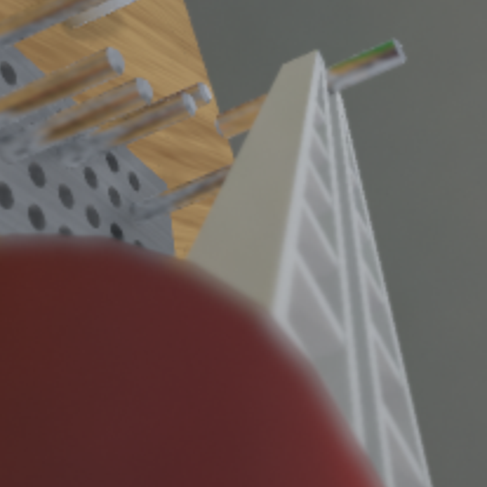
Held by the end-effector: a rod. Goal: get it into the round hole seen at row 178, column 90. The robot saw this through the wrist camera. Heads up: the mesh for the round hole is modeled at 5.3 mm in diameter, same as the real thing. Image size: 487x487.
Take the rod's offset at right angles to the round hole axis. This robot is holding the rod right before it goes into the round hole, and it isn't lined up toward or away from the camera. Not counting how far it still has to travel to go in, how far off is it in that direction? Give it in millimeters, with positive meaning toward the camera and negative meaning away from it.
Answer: +11 mm
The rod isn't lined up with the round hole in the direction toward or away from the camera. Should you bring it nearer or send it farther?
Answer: Farther
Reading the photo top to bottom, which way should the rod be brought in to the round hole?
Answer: Toward the top
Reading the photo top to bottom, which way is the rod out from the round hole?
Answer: Toward the bottom
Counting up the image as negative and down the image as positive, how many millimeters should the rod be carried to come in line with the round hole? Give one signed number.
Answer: -1 mm
